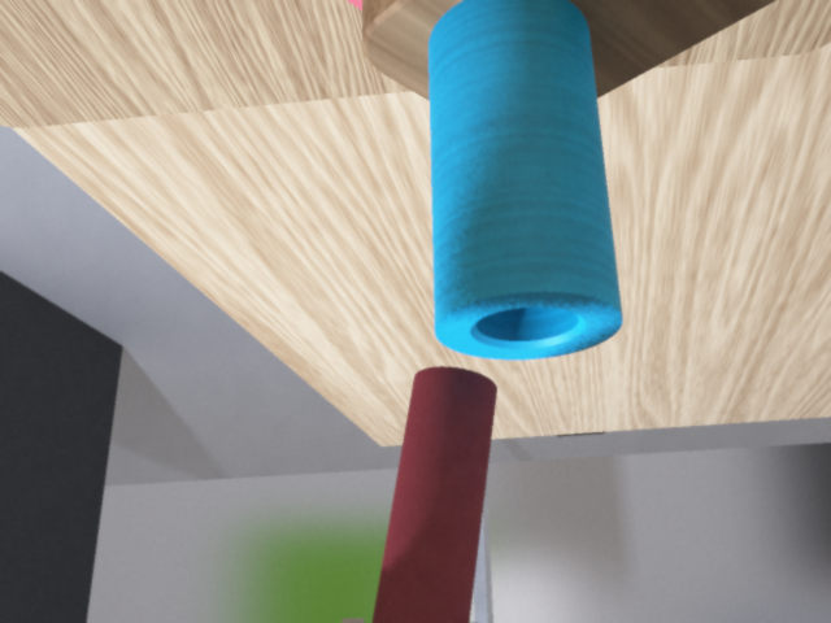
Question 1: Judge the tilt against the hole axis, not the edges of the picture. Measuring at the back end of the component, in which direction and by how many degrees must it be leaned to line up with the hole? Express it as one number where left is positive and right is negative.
-9°
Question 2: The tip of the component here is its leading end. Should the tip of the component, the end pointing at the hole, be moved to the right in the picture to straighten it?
No
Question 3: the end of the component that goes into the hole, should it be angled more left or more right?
left
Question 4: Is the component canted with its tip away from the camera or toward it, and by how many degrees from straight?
Tip away from the camera, 6°
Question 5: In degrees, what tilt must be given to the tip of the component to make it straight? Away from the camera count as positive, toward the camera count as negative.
-6°
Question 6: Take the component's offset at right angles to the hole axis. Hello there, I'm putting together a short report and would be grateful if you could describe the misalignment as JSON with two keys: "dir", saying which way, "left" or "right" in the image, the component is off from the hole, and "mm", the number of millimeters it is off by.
{"dir": "left", "mm": 11}
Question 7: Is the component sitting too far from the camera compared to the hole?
Yes
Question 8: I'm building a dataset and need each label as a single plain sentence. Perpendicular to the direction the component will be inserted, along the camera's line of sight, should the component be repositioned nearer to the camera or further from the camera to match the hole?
It should be repositioned nearer to the camera.
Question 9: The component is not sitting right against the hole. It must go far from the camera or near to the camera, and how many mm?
Near to the camera, by 18 mm.
